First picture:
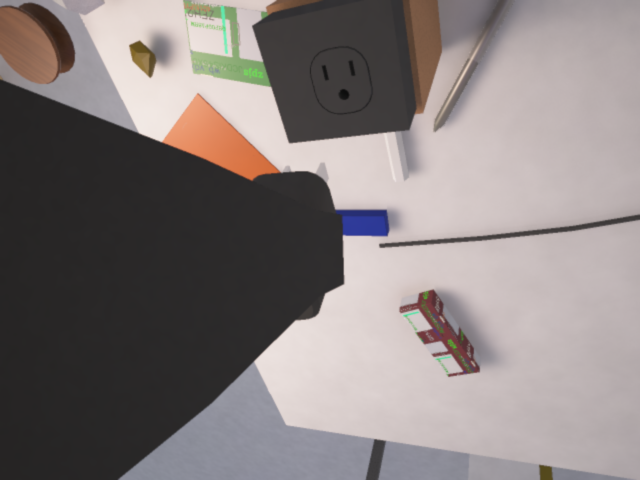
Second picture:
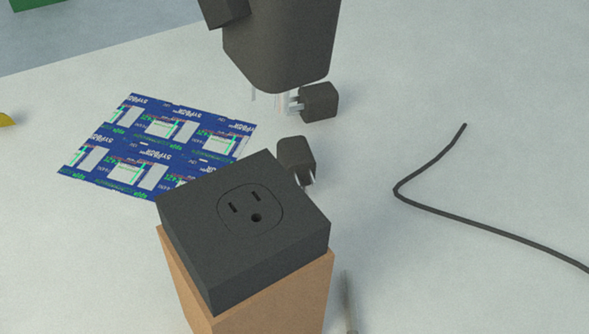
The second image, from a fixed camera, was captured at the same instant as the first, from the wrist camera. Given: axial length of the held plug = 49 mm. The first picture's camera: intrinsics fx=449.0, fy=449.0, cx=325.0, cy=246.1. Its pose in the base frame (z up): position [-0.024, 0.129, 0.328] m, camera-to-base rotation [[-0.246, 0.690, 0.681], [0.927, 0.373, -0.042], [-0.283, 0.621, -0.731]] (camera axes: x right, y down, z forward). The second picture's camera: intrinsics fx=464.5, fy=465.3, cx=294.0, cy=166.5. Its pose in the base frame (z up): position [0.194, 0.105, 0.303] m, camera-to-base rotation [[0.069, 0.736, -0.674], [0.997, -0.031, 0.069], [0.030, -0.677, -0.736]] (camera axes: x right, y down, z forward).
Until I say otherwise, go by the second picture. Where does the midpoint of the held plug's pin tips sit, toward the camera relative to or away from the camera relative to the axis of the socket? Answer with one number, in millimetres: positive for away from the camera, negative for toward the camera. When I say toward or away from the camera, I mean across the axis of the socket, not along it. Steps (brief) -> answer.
The second picture: leading end at (272, 99), socket at (249, 209)
The first picture: leading end at (311, 184), socket at (341, 81)
Let g be the gap along the axis, d the offset away from the second picture's camera, and s the offset to the right in the second picture
s ≈ 10.5 mm
In the second picture it looks 36.8 mm out along the axis: 0.61 g + 0.79 d - 0.03 s = 36.8
In the first picture it looks 32.7 mm out along the axis: 0.42 g - 0.86 d - 0.31 s = 32.7
Solving: g = 70.4 mm, d = -7.4 mm
Final answer: -7.4

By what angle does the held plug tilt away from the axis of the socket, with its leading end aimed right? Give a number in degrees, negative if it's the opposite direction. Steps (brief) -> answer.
Leading end at (272, 99)
30 mm back along its center line: (277, 22)
If it were straight, that would be at (271, 20)
The difference has a component of 5.6 px right
At about 3.36 px/mm, that's 5.6 / 3.36 = 1.7 mm
Its rear end leans asin(1.7 / 30) = 3° that way, so its leading end points left
Final answer: -3
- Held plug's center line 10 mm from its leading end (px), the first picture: (303, 200)
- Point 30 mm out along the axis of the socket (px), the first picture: (322, 108)
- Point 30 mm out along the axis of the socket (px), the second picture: (247, 165)
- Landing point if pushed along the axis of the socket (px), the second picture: (273, 221)
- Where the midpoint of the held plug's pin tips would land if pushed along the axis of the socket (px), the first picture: (357, 105)
